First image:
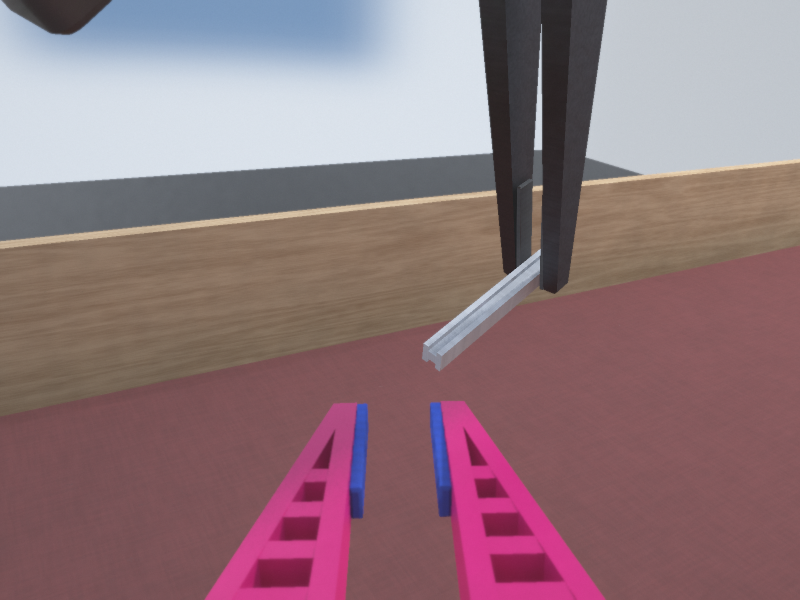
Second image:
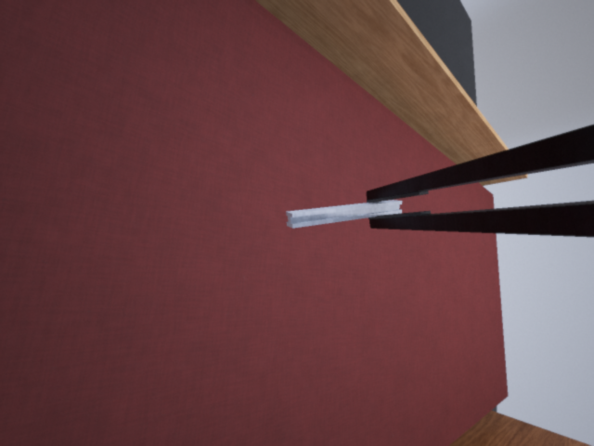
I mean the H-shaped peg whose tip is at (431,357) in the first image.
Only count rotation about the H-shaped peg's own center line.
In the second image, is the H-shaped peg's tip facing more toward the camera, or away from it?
Toward

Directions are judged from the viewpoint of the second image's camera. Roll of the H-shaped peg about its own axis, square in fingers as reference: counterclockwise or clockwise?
Clockwise

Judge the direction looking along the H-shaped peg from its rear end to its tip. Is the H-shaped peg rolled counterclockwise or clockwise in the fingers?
Counterclockwise
